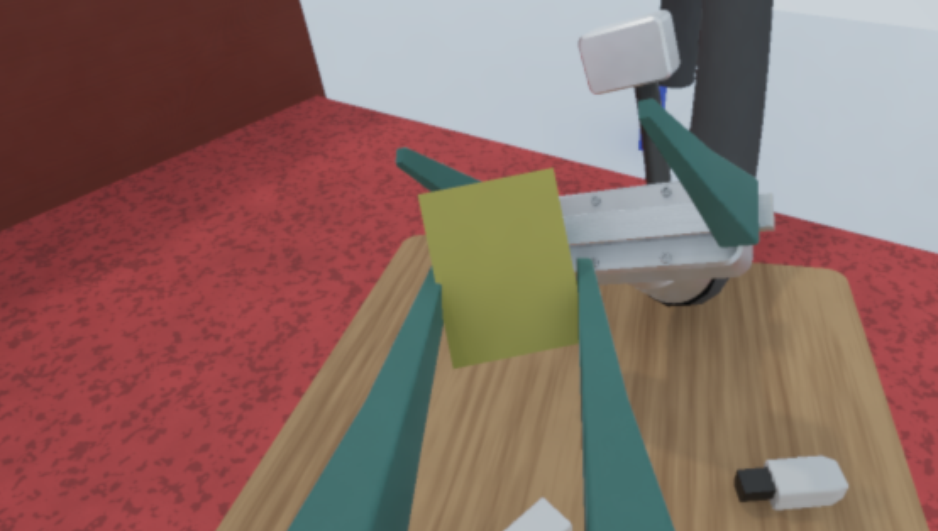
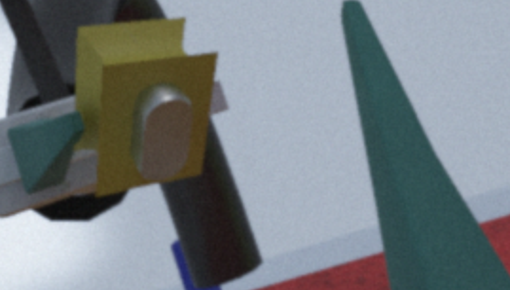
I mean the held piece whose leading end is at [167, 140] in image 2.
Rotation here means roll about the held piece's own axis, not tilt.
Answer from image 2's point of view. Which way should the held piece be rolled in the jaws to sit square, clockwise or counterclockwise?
counterclockwise
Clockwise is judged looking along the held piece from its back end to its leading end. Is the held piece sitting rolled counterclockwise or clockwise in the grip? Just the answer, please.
counterclockwise
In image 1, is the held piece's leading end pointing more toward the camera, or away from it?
away
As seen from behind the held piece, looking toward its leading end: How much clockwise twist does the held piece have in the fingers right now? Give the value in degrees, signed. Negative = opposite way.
-11
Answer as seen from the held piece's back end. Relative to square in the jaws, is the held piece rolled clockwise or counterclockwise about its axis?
counterclockwise
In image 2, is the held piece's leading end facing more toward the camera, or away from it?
toward
